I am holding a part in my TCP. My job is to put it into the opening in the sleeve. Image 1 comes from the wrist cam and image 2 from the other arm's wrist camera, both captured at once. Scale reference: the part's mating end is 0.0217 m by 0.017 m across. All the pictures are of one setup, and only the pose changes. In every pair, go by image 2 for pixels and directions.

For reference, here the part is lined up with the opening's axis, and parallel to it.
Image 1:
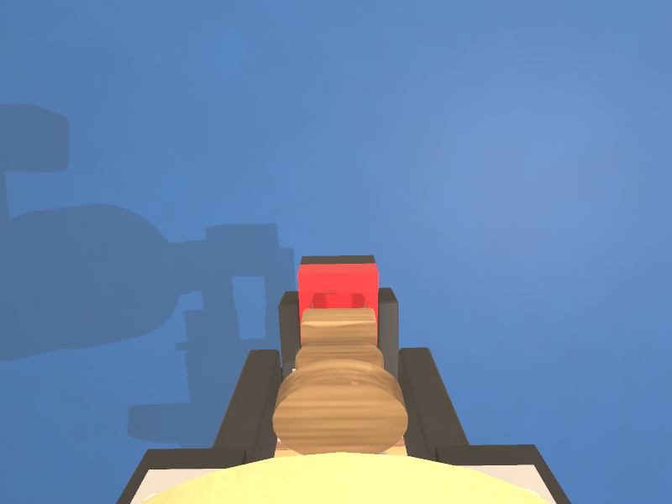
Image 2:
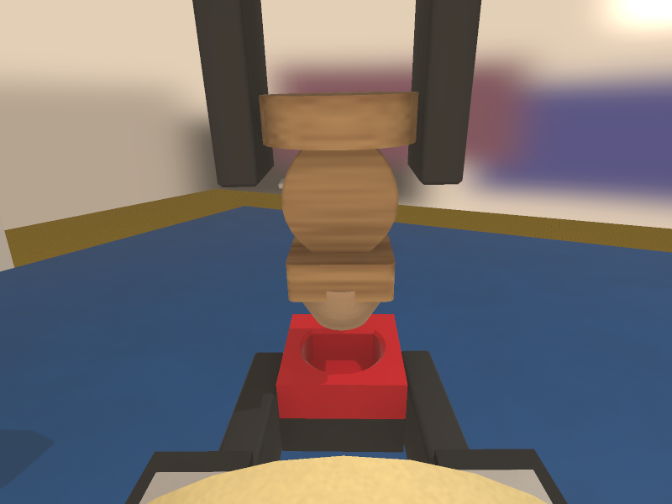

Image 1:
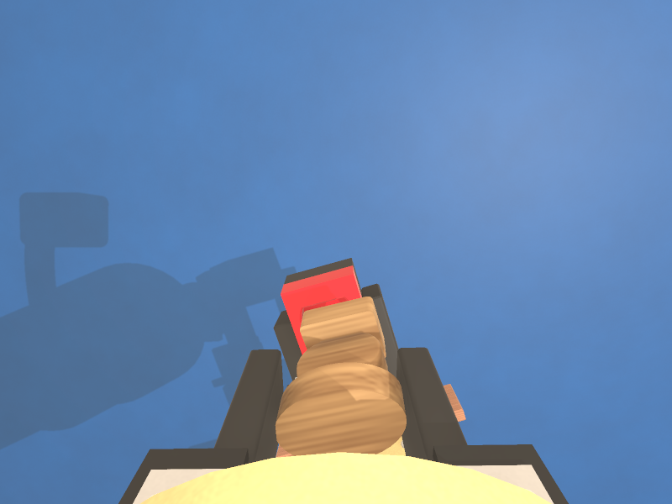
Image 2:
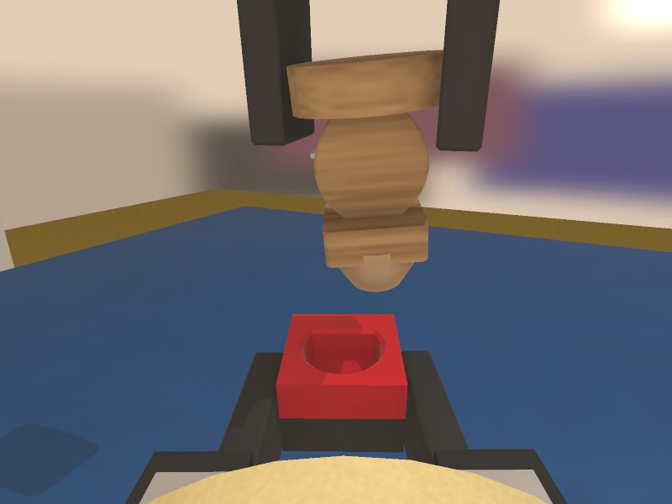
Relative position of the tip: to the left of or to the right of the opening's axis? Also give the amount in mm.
Right, 9.7 mm

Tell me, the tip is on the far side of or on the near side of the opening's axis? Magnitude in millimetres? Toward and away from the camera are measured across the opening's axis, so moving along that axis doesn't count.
Far side, 8.6 mm
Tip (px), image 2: (376, 277)
